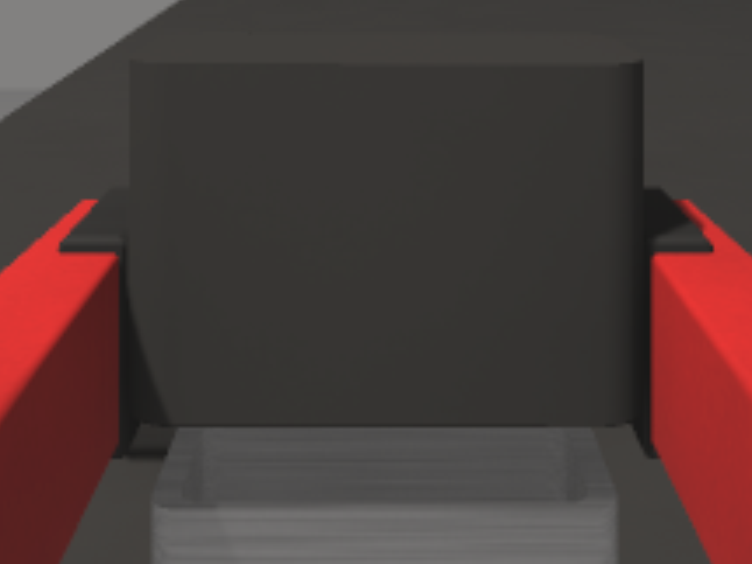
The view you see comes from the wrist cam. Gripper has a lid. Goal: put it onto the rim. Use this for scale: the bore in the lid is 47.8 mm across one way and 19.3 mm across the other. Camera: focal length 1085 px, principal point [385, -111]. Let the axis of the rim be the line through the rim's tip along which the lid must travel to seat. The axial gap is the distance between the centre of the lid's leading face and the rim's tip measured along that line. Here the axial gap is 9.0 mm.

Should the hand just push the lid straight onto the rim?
Yes. It's lined up and straight, so slide it straight on.
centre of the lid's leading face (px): [385, 376]
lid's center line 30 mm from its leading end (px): [386, 90]
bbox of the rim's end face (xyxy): [146, 419, 622, 509]
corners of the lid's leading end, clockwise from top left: [165, 332], [605, 333], [653, 429], [117, 428]
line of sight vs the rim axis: 62 degrees
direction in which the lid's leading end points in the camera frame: [0.00, 1.00, 0.00]
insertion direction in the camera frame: [0.00, 1.00, 0.00]
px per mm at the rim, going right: 9.5
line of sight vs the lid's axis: 66 degrees
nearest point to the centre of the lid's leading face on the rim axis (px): [384, 375]
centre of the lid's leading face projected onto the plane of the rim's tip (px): [385, 461]
